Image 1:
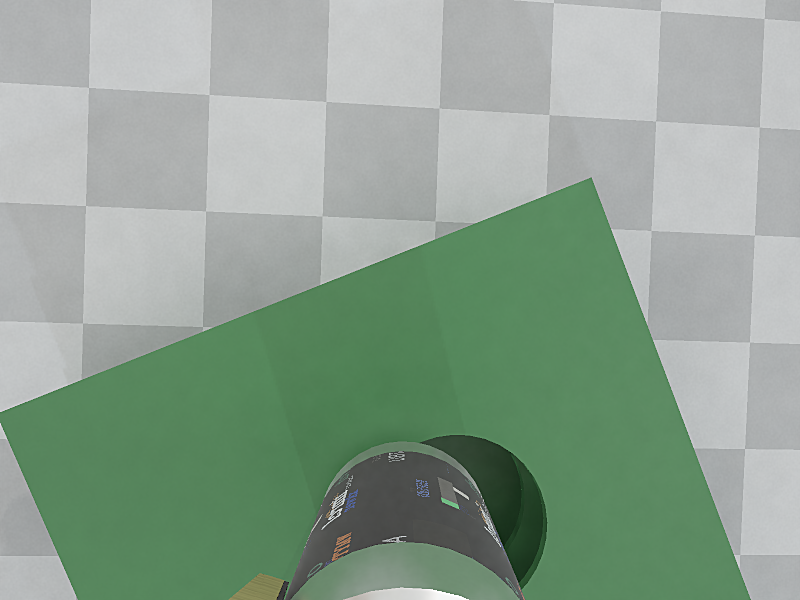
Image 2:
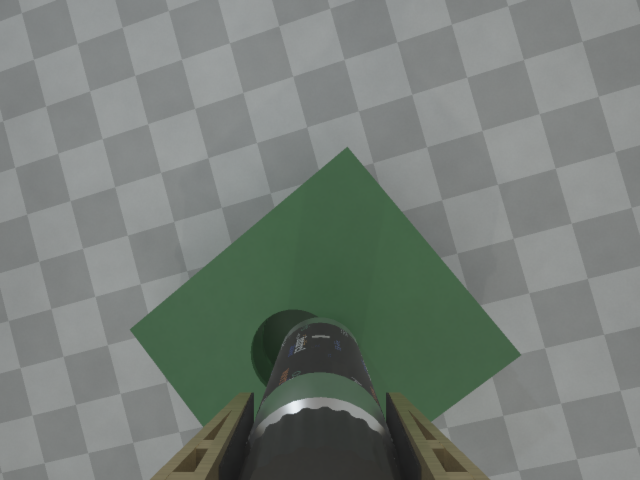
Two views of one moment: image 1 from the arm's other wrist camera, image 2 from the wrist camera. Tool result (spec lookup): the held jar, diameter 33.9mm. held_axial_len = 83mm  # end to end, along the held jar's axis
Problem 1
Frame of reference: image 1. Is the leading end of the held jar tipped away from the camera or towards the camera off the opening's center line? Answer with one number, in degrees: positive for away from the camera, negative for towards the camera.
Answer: 3
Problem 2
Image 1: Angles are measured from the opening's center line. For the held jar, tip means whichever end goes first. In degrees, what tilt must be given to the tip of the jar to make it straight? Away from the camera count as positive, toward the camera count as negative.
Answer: -3°
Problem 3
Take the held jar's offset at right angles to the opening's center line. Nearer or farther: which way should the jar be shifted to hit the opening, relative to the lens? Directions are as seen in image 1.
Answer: Farther
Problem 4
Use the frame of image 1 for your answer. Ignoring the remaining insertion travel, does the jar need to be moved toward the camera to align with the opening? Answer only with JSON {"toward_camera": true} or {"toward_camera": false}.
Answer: {"toward_camera": false}
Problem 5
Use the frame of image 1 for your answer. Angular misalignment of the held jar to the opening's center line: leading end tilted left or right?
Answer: Right
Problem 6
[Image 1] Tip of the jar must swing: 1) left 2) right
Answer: 1
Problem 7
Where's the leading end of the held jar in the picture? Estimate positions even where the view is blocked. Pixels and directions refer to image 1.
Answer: (403, 521)
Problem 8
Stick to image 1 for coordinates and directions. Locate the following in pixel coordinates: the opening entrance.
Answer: (455, 528)
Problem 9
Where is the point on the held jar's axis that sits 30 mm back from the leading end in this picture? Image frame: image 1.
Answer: (404, 585)
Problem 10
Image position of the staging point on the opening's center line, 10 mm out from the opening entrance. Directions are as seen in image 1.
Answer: (464, 547)
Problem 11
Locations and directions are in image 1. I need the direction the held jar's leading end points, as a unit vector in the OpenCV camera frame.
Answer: [0.00, 0.00, 1.00]
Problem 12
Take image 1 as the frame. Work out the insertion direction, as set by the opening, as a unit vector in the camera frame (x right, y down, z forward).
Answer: [-0.09, -0.02, 1.00]
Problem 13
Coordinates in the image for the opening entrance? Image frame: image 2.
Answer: (294, 354)
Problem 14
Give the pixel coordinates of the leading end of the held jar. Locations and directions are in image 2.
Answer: (319, 355)
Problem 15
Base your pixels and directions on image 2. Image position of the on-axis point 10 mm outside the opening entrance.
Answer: (290, 363)
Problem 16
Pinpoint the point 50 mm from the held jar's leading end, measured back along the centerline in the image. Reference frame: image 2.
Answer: (319, 423)
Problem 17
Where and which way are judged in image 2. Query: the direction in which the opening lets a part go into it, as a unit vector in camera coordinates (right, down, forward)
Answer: [0.09, 0.00, 1.00]
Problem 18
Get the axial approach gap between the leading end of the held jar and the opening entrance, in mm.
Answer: 2.6 mm
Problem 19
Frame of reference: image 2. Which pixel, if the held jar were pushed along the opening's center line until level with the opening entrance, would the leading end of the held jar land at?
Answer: (320, 353)
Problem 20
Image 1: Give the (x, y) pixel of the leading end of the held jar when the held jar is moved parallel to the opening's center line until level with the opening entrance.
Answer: (401, 517)
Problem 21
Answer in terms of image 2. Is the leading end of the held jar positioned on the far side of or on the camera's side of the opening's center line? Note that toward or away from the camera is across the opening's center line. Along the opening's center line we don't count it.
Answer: Camera's side
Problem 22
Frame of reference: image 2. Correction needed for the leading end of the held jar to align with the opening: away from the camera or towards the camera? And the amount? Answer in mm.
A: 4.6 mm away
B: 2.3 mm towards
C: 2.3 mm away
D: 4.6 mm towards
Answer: A
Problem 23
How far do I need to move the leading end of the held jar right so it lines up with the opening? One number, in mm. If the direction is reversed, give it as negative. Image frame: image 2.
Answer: -10.7
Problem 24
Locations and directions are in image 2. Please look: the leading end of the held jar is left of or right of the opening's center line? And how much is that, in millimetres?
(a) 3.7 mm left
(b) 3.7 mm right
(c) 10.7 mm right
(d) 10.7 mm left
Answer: c
